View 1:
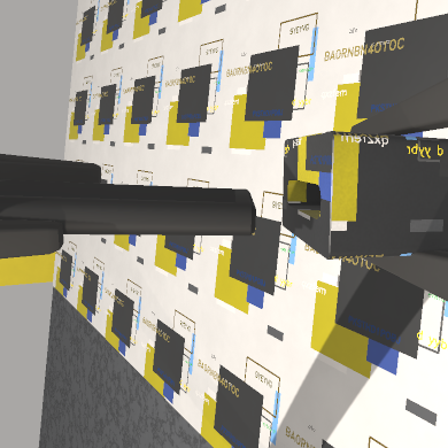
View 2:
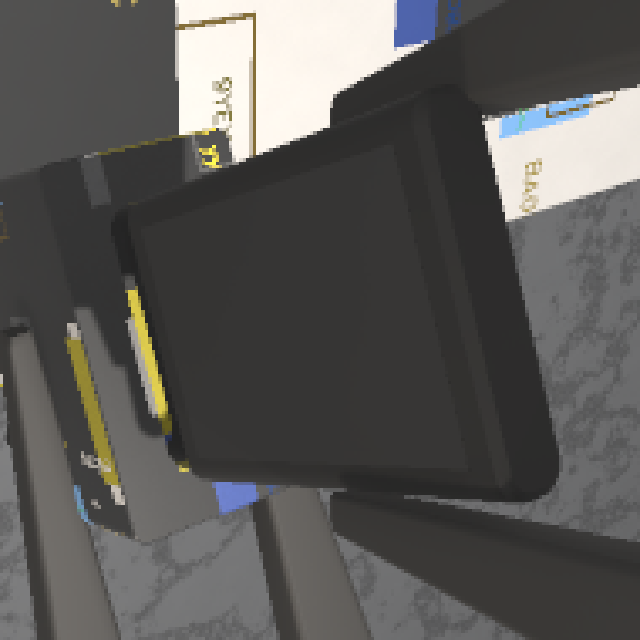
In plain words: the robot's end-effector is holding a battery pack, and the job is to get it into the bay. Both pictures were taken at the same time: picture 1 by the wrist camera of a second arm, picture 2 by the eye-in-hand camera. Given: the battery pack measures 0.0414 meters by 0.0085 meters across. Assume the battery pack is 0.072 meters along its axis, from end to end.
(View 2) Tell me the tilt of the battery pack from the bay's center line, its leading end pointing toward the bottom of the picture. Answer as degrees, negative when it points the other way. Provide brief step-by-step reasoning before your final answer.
Leading end at (182, 339)
50 mm back along its center line: (370, 312)
If it were straight, that would be at (371, 348)
The difference has a component of 36.3 px toward the top of the picture
At about 9.01 px/mm, that's 36.3 / 9.01 = 4.0 mm
Its tail end leans asin(4.0 / 50) = 5° that way, so its leading end points toward the bottom of the picture
=> 5
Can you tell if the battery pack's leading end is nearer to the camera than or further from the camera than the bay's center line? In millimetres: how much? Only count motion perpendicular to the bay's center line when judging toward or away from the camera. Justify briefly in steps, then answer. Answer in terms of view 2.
View 2: leading end at (182, 339), bay at (168, 336)
View 1: leading end at (252, 209), bay at (301, 196)
Let g be the gap along the axis, d the offset away from view 2's camera, and s the offset downward in view 2
s ≈ 0.3 mm
In view 2 it looks 2.0 mm out along the axis: 0.4 g + 0.91 d = 2.0
In view 1 it looks 14.6 mm out along the axis: 0.97 g - 0.09 d - 0.22 s = 14.6
Solving: g = 14.7 mm, d = -4.3 mm
=> 4.3 mm nearer
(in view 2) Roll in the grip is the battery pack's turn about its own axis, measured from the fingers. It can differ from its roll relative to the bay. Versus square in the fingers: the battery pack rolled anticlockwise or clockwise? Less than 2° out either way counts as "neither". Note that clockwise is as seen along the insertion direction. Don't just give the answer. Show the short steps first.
Across its leading end, its midline runs from (149, 206) to (214, 470)
Square in the fingers, that would run from (177, 204) to (186, 475)
So it's rolled about 13° anticlockwise
=> anticlockwise
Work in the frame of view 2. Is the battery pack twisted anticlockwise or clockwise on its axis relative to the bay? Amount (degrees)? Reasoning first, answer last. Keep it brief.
Across its leading end, its midline runs from (149, 206) to (214, 470)
Matched to the bay, that would run from (144, 207) to (219, 468)
So it's rolled about 2° clockwise
=> 2° clockwise
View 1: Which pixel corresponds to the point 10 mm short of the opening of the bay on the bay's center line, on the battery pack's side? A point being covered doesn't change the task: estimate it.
(268, 196)
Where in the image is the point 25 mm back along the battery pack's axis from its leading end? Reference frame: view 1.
(160, 207)
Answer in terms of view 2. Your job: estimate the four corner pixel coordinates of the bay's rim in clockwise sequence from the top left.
(105, 210), (161, 196), (227, 455), (174, 475)
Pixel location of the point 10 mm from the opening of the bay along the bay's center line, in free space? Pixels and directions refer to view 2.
(195, 337)
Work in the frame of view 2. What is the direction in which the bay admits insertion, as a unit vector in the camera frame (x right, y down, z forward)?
[-0.56, -0.01, 0.83]
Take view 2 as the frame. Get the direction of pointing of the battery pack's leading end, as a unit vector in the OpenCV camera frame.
[-0.56, 0.07, 0.83]
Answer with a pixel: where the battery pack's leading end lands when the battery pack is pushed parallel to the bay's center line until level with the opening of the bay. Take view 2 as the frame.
(142, 337)
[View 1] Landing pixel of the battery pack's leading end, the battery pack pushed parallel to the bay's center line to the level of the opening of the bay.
(300, 209)
